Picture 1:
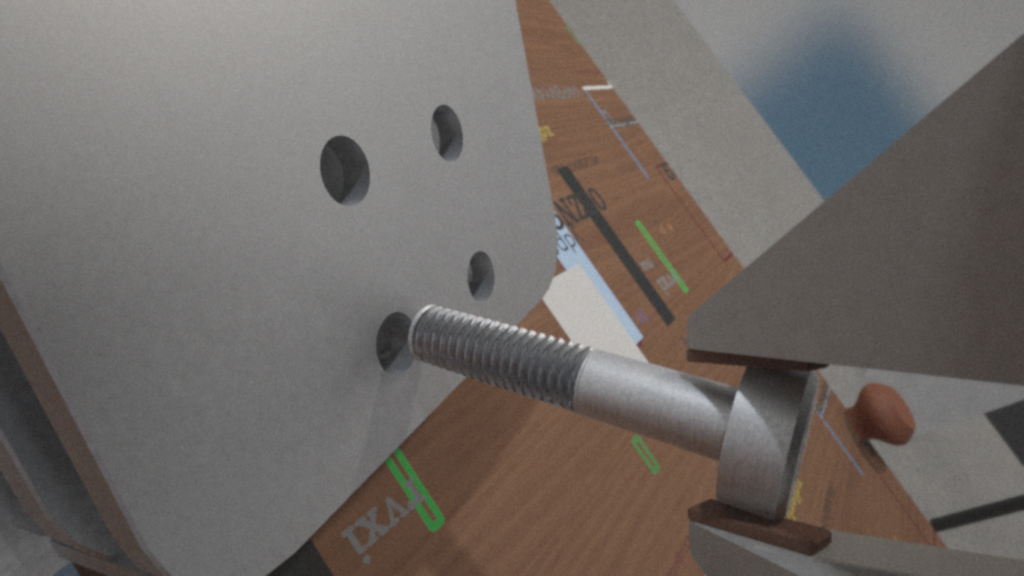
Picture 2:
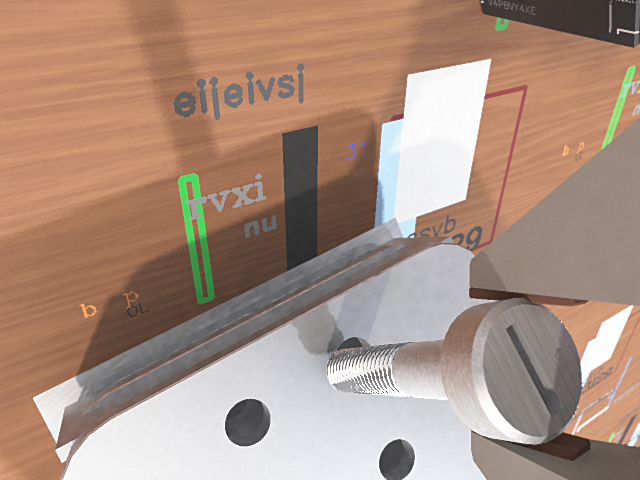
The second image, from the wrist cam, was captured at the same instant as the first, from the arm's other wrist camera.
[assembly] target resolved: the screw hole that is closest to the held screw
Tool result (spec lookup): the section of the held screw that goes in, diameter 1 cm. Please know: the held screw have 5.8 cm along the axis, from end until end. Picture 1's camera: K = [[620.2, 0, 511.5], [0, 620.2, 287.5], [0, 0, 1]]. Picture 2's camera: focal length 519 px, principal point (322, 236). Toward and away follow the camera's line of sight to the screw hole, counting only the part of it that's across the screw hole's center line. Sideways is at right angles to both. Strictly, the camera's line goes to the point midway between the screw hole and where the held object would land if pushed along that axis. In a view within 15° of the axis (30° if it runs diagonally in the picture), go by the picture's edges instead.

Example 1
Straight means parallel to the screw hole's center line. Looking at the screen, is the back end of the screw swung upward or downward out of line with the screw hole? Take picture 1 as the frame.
downward

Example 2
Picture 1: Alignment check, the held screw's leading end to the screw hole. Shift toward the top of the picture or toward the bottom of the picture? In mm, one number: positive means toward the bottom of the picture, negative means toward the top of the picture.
+2.1

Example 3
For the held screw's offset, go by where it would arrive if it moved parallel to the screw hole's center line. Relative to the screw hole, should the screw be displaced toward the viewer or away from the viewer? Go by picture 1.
Toward the viewer

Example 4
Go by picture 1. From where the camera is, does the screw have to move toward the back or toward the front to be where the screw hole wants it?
front
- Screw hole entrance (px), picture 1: (397, 343)
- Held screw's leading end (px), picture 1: (425, 332)
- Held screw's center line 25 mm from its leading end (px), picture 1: (558, 372)
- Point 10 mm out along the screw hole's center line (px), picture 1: (448, 345)
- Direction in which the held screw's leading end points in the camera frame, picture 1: [-0.85, -0.20, 0.49]
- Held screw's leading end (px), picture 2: (344, 370)
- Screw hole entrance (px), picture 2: (354, 358)
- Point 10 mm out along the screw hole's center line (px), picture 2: (374, 367)
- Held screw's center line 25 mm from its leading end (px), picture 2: (401, 369)
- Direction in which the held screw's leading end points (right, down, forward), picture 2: [-0.39, 0.23, 0.89]
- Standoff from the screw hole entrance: 2.8 mm
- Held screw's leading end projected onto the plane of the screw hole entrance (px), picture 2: (339, 367)
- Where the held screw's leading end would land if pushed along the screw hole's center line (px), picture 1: (412, 331)
